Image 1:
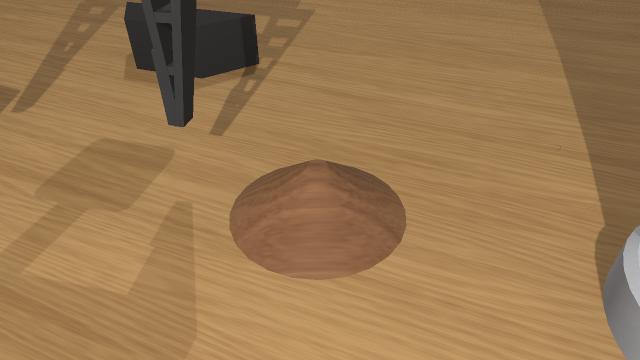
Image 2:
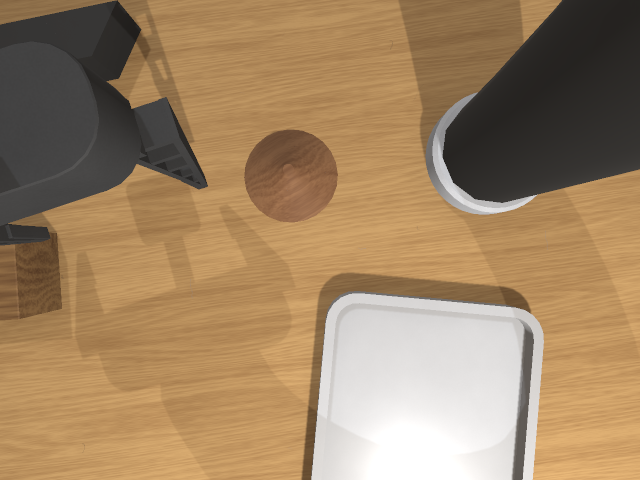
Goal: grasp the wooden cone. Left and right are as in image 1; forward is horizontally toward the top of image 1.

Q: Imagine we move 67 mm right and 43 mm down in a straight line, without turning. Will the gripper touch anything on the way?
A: Yes.
